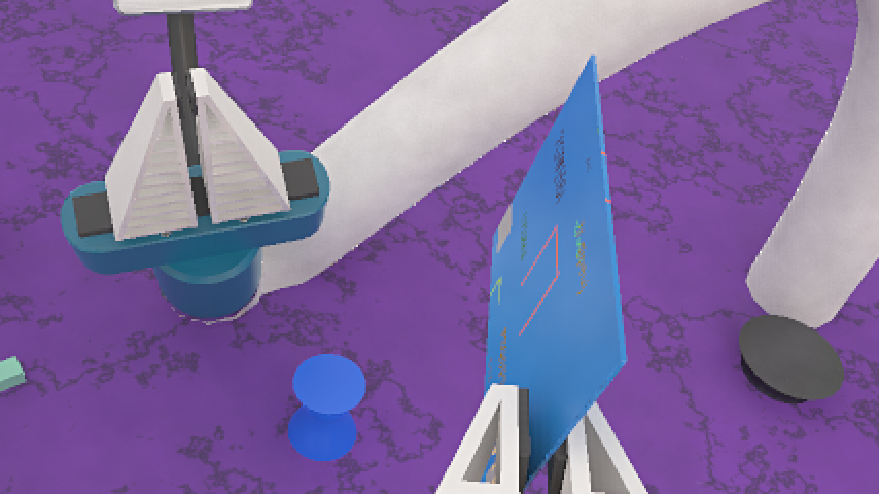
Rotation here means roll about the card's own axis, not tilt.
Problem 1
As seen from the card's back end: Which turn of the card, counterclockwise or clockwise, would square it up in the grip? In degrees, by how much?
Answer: 18° counterclockwise
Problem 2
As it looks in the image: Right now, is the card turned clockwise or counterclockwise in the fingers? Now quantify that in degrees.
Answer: 18° clockwise
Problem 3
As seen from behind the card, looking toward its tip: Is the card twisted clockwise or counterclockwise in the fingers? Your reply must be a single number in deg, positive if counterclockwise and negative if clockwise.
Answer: -18
